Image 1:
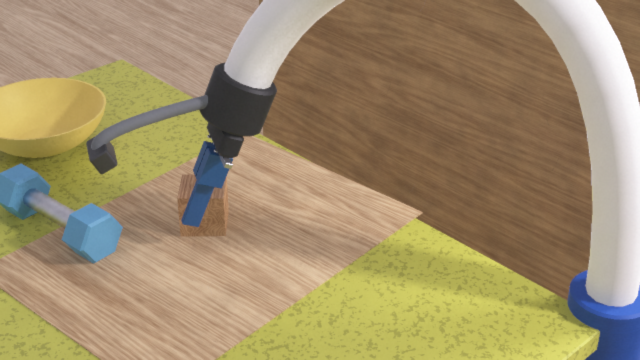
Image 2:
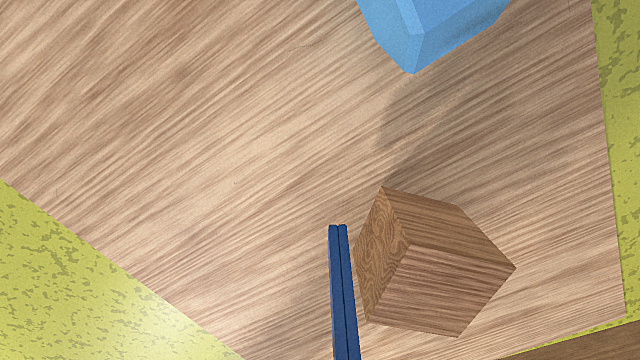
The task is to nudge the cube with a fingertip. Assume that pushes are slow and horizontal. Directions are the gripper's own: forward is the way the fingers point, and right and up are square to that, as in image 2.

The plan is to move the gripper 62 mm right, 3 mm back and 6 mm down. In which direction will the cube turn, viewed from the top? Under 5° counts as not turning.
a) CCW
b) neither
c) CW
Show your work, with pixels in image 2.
The push goes from (336, 233) to (452, 240).
In image 2, it goes mostly right.
The center of mass is at (417, 257). Projected to the push's height, it's at (423, 269).
The push's line passes above the center of mass.
Pushing right, above the center of mass, turns it clockwise.
Answer: c

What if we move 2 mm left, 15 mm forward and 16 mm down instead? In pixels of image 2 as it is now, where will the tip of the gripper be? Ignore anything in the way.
(330, 224)

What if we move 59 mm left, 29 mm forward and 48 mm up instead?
(203, 124)

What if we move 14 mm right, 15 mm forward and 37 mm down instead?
(353, 240)

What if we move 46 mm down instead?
(333, 268)
